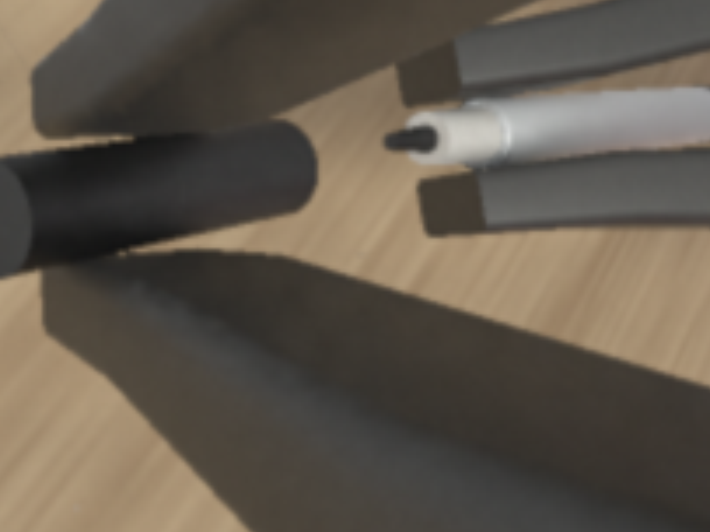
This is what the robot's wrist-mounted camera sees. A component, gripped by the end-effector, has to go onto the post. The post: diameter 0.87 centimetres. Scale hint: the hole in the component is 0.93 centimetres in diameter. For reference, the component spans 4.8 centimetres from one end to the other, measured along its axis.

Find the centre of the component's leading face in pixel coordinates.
(280, 166)
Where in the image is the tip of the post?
(389, 142)
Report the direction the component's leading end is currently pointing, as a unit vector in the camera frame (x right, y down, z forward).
[0.69, -0.05, 0.72]
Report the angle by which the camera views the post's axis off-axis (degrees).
33 degrees
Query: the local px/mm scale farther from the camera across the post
6.0
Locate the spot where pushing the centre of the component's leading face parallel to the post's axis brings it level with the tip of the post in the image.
(398, 154)
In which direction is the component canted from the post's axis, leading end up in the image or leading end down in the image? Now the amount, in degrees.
Up, 3 degrees
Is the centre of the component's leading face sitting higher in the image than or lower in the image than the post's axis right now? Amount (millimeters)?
Lower, 1.9 mm
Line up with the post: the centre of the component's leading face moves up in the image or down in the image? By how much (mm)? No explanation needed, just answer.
Up, 1.9 mm
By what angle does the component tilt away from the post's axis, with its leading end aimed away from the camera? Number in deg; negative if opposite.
-1
